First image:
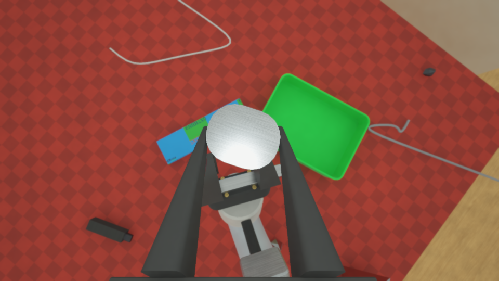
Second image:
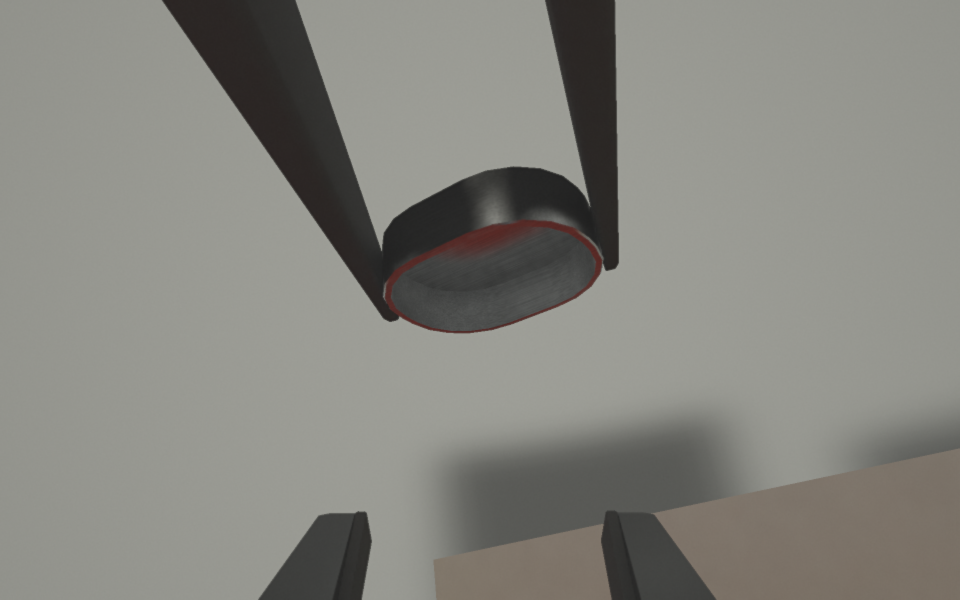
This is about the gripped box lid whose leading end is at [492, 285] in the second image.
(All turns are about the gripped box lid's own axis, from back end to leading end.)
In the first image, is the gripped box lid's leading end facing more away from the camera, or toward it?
Away
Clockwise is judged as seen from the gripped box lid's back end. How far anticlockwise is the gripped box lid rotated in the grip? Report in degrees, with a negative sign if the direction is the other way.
-18
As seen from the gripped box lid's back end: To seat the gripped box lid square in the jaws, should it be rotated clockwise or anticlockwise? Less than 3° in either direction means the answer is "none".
Anticlockwise
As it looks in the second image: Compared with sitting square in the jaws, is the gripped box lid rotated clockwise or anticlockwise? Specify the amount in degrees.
18° anticlockwise
